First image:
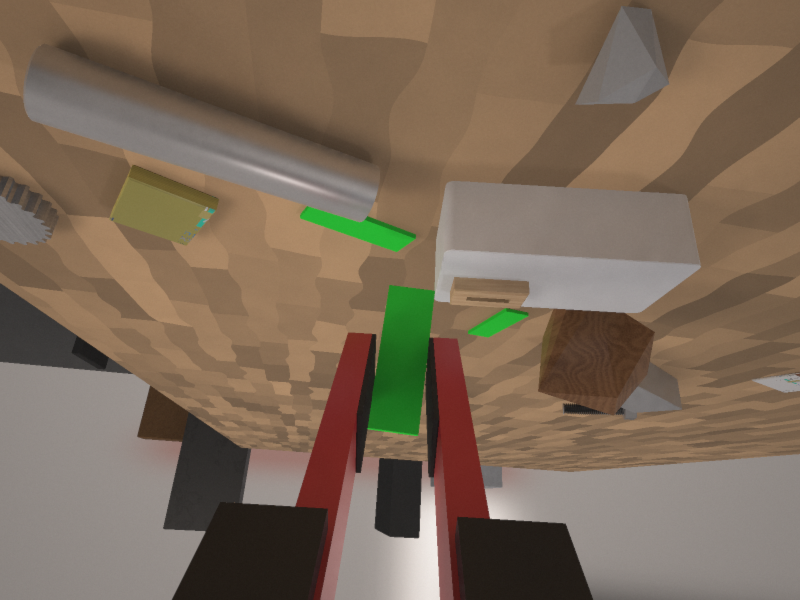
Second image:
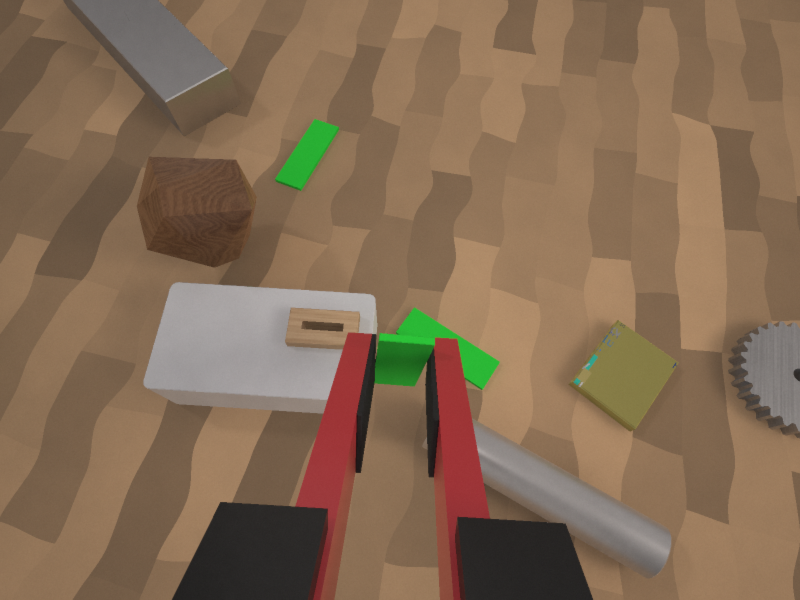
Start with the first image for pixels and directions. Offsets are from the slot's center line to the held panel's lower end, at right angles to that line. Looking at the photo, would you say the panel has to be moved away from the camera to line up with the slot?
Yes
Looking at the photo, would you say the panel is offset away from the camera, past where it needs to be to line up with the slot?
No
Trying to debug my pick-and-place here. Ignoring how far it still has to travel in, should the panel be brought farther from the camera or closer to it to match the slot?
Farther
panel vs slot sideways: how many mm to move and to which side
27.0 mm, right
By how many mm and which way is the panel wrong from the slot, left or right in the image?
27.0 mm left
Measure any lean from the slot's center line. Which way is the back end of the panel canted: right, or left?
It's canted left.
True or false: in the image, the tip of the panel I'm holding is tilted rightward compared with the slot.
True
